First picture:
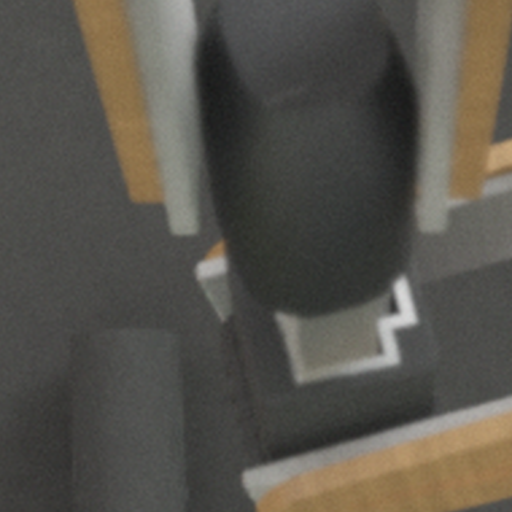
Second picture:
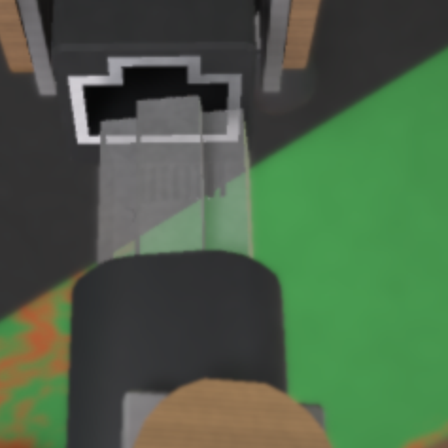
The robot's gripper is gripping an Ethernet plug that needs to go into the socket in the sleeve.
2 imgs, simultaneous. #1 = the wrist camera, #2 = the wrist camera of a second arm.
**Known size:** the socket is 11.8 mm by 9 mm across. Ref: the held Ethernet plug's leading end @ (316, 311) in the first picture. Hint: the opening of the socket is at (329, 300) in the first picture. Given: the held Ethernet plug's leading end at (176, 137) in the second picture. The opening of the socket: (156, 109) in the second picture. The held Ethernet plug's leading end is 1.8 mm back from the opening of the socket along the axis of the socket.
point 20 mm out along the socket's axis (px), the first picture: (326, 176)
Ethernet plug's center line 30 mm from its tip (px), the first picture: (307, 109)
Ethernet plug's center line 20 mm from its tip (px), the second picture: (178, 352)
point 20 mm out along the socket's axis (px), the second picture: (156, 322)
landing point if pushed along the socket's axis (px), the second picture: (176, 120)
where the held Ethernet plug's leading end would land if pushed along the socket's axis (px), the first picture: (317, 321)

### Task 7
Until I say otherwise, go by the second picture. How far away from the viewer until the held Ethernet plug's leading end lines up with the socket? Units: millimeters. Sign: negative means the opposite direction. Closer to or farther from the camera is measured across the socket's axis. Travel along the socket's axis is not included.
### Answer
-1.4

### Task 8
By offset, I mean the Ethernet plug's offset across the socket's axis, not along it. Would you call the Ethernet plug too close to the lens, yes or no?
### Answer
No

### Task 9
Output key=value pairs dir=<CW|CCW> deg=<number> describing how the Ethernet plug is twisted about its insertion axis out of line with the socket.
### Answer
dir=CCW deg=6

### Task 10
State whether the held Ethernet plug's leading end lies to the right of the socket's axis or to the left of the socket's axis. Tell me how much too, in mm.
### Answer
right, 1.7 mm

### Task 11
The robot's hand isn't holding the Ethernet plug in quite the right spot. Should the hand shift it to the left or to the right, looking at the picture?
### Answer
It should shift it to the left.
